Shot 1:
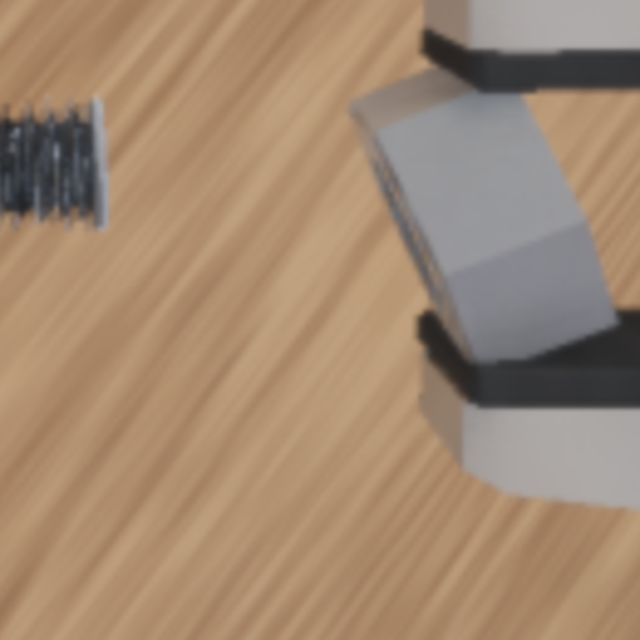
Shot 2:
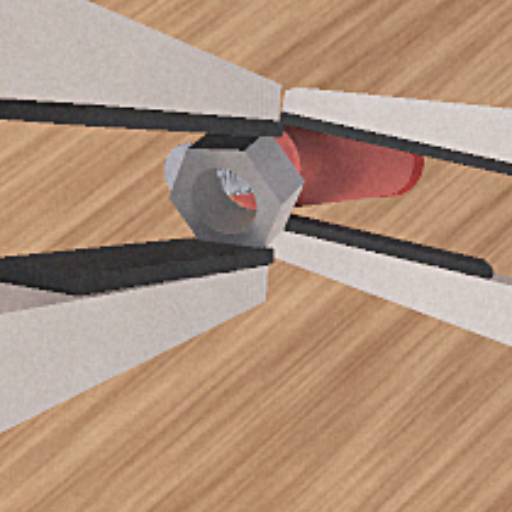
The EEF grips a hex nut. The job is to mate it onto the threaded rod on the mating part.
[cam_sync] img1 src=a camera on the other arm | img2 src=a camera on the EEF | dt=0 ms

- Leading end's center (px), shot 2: x=249, y=177
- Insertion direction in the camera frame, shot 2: [0.48, 0.00, 0.88]
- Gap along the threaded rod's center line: 13.5 mm
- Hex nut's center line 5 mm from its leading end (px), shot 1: x=509, y=196
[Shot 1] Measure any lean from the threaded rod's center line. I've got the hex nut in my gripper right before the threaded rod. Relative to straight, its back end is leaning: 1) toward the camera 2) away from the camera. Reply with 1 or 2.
1
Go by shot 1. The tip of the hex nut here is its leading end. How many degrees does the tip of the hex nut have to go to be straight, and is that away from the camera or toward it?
6°, toward the camera
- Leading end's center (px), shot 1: x=407, y=236
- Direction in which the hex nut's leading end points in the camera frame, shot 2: [0.45, -0.37, 0.82]
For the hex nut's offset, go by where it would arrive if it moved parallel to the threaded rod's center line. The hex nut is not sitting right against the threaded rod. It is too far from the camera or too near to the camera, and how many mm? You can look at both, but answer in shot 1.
Too near to the camera, by 16.4 mm.
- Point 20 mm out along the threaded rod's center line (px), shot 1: x=470, y=151
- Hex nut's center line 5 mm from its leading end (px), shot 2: x=230, y=194
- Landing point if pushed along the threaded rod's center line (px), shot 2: x=297, y=174
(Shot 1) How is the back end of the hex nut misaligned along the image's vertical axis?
Tilted up
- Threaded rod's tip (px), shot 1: x=103, y=163
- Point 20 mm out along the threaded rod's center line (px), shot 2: x=101, y=174
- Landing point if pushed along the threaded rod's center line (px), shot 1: x=123, y=244
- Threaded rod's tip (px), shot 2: x=186, y=170
